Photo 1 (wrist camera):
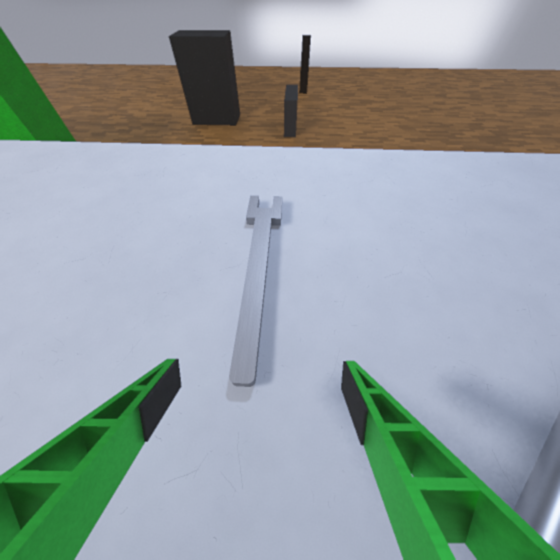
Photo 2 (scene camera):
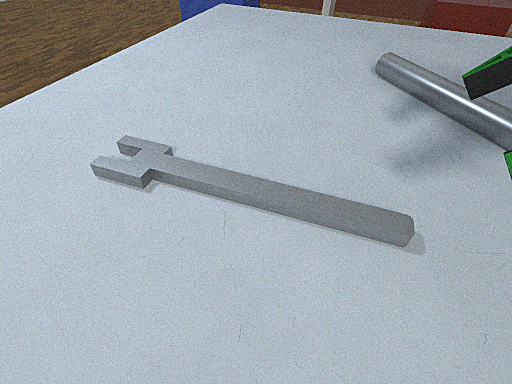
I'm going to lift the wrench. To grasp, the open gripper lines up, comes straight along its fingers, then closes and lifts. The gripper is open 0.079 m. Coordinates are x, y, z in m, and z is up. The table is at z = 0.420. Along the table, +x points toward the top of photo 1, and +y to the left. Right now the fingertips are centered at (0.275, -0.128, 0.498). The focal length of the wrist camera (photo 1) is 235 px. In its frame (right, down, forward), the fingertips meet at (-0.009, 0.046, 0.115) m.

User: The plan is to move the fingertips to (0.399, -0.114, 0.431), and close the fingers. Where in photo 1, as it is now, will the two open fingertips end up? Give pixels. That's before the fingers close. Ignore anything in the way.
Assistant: (219, 265) and (295, 266)

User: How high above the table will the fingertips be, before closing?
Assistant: 0.011 m

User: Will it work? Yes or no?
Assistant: Yes

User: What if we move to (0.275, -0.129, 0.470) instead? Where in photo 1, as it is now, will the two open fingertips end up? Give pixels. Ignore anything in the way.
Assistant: (198, 385) and (333, 387)

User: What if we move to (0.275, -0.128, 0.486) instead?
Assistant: (188, 378) and (336, 380)

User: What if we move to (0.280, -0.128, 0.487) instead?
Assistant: (190, 368) and (335, 370)

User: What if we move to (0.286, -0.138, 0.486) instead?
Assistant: (209, 358) and (351, 360)
